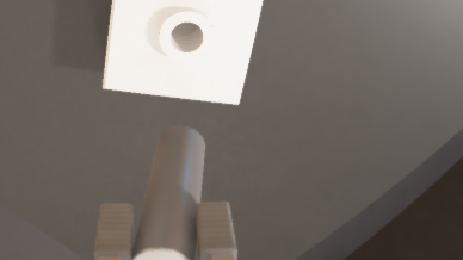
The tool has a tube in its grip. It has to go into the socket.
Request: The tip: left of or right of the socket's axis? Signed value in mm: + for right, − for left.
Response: -6.1
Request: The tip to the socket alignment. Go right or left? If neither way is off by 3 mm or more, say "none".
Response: Right
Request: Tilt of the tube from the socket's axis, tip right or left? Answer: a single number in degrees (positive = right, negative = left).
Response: +7.3
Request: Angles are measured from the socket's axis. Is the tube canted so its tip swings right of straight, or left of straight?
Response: Right
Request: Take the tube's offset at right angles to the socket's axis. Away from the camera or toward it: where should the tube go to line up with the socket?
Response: Away from it
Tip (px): (181, 145)
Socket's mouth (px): (187, 37)
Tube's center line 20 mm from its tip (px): (174, 186)
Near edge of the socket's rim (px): (185, 22)
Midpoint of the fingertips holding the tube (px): (164, 214)
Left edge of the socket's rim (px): (170, 39)
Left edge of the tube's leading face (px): (157, 146)
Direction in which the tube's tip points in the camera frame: [0.10, -0.39, 0.92]
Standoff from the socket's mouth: 84.8 mm
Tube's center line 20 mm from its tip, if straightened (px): (184, 187)
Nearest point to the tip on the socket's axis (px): (201, 147)
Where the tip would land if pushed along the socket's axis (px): (173, 36)
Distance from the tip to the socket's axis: 6.2 mm
